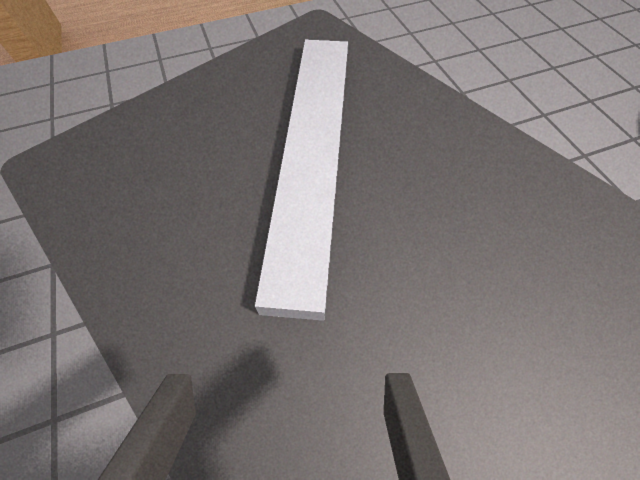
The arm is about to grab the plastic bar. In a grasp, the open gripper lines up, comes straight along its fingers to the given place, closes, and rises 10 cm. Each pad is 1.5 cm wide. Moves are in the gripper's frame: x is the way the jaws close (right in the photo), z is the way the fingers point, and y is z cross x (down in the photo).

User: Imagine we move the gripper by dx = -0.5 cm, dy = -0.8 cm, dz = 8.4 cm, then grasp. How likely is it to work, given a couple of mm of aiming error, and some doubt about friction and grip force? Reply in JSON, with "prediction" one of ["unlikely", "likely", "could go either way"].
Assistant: {"prediction": "could go either way"}

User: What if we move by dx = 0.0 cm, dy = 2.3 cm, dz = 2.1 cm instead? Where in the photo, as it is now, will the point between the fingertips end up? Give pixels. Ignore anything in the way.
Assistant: [295, 404]
